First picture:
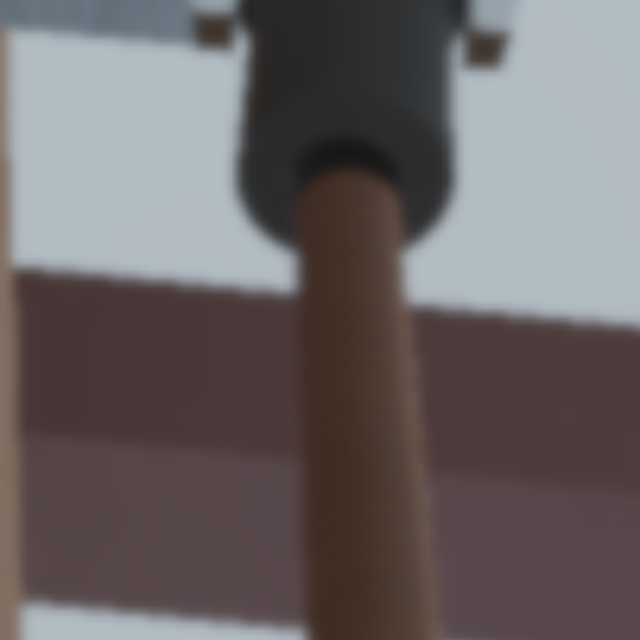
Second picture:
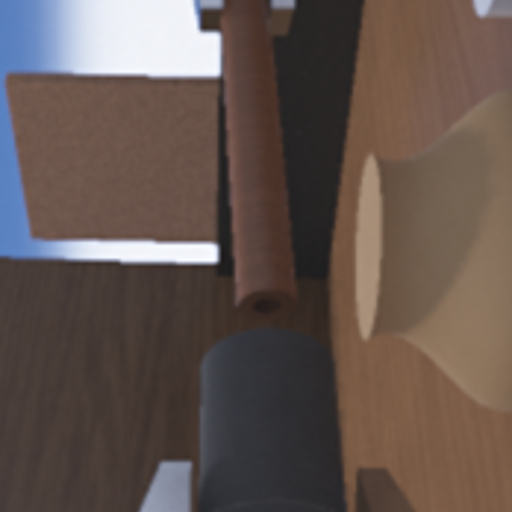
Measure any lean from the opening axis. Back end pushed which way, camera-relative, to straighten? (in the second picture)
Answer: Away from the camera.

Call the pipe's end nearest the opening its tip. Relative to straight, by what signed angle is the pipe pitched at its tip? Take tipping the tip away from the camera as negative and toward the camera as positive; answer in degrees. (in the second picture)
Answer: -7°

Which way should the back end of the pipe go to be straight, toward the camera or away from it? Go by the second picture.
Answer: Away from the camera, by 7°.

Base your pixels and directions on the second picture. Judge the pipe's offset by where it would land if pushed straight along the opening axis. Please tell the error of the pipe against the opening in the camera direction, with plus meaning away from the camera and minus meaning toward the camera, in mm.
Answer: -3.3 mm

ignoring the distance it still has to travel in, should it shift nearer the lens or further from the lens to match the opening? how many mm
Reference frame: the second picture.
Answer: further from the lens, 3.3 mm

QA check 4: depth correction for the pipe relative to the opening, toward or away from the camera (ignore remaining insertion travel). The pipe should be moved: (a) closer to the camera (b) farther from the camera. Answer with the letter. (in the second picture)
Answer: b

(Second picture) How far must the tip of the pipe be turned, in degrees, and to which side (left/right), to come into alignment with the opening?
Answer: 2 degrees, left

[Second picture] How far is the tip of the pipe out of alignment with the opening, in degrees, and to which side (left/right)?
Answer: 2 degrees, right
